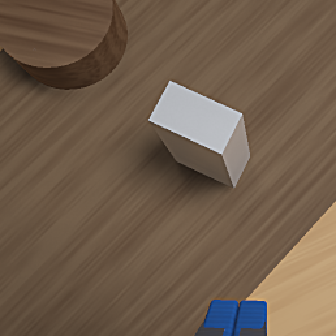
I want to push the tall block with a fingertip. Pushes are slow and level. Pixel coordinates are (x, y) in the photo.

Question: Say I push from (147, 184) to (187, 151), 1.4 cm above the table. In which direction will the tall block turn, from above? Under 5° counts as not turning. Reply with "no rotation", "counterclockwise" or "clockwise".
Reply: clockwise
